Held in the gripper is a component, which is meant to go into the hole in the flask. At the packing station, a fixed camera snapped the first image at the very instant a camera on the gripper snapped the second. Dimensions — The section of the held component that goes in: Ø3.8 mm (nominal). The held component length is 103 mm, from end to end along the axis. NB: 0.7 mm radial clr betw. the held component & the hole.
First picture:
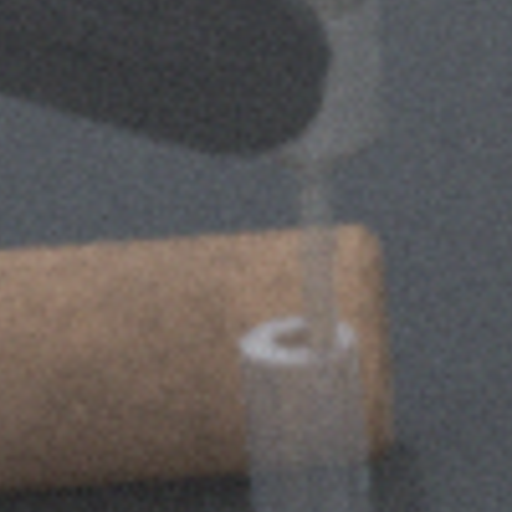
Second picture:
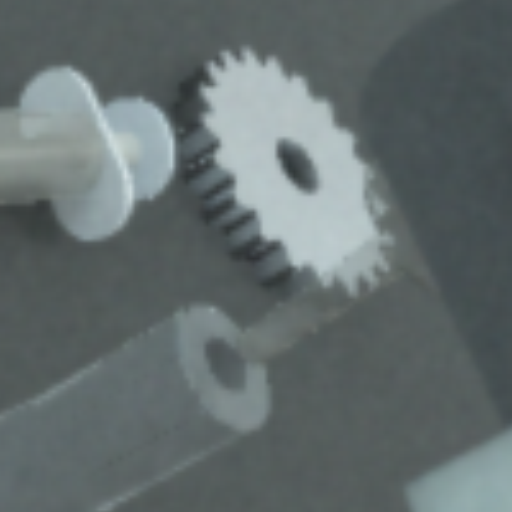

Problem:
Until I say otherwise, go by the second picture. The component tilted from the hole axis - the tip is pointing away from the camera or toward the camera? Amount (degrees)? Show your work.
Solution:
Tip at (248, 351)
10 mm back along its center line: (325, 298)
If it were straight, that would be at (331, 303)
The difference has a component of 1.3 px toward the camera
At about 5.8 px/mm, that's 1.3 / 5.8 = 0.2 mm
Its rear end leans asin(0.2 / 10) = 1° that way, so its tip points away from the camera
=> 1° away
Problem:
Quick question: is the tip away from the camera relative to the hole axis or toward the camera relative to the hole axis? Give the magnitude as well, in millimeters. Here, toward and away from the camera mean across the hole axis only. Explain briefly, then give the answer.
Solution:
The second picture: tip at (248, 351), hole at (226, 364)
The first picture: tip at (322, 345), hole at (297, 338)
Let g be the gap along the axis, d the offset away from the second picture's camera, and s the offset downward in the second picture
s ≈ 0.0 mm
In the second picture it looks 2.4 mm out along the axis: 0.83 g + 0.56 d = 2.4
In the first picture it looks -1.0 mm out along the axis: 0.92 g - 0.32 d - 0.25 s = -1.0
Solving: g = 0.3 mm, d = 3.9 mm
=> 3.9 mm away
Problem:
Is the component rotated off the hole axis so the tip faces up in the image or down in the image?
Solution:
Down
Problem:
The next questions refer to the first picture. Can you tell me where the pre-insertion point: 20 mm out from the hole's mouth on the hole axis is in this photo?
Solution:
(280, 152)
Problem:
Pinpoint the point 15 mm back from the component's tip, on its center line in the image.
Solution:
(314, 202)
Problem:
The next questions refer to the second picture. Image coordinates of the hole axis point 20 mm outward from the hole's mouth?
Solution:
(398, 265)
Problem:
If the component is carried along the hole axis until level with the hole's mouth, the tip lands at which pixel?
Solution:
(246, 352)
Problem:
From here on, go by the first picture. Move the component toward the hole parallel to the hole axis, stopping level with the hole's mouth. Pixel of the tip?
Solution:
(322, 348)
